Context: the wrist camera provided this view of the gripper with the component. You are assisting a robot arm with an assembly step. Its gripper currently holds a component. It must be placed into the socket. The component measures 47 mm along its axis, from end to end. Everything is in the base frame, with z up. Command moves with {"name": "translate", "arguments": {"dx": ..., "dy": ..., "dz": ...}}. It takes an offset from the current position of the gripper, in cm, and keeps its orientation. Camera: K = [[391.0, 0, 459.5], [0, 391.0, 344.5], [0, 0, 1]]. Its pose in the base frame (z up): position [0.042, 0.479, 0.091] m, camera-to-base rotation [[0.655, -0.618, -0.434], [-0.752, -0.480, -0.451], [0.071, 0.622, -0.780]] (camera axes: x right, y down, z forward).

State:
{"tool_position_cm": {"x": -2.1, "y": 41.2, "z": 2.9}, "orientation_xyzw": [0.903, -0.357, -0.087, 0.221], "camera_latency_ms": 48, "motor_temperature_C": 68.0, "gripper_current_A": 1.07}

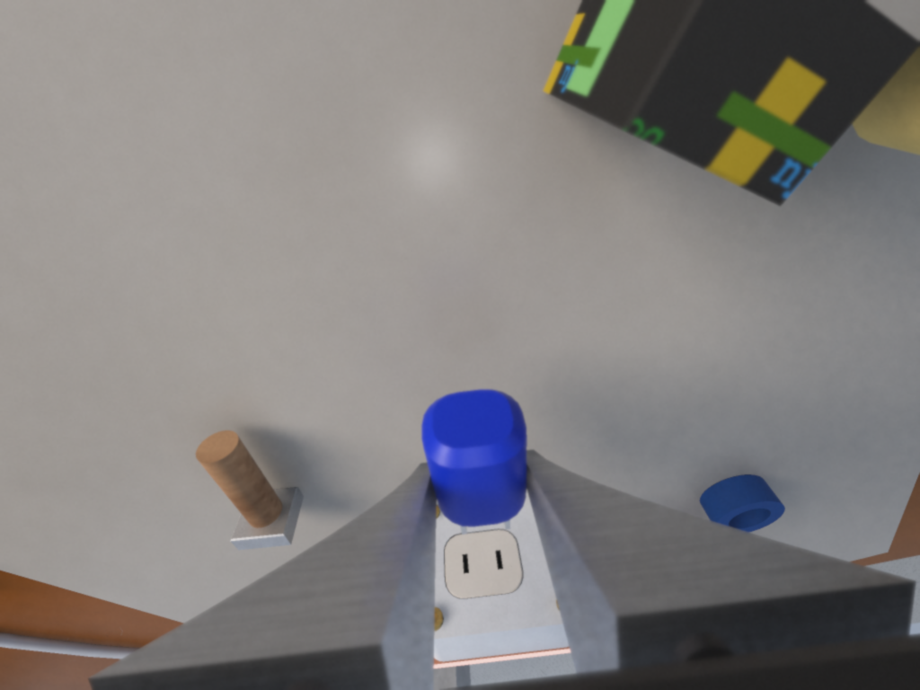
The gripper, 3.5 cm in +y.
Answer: {"name": "translate", "arguments": {"dx": 0.0, "dy": 3.5, "dz": 0.0}}
